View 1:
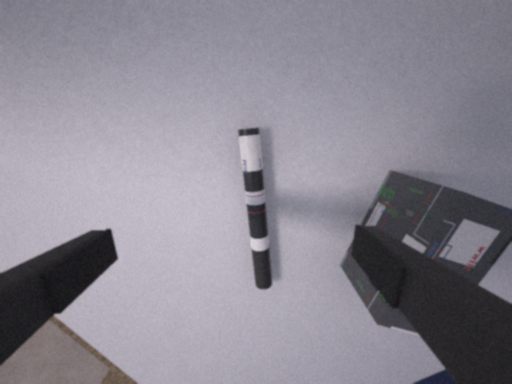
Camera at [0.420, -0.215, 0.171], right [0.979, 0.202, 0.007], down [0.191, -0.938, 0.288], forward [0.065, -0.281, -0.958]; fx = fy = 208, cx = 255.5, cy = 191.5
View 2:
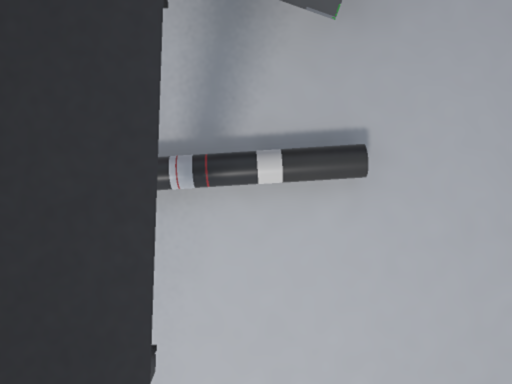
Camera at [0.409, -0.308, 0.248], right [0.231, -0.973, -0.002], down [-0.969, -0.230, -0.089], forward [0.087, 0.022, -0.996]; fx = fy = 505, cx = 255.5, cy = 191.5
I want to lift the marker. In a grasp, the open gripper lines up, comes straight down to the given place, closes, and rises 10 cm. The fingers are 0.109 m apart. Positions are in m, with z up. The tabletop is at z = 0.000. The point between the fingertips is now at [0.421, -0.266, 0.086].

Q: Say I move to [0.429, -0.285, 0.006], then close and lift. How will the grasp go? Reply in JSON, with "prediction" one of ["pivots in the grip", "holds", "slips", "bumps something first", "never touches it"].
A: {"prediction": "holds"}
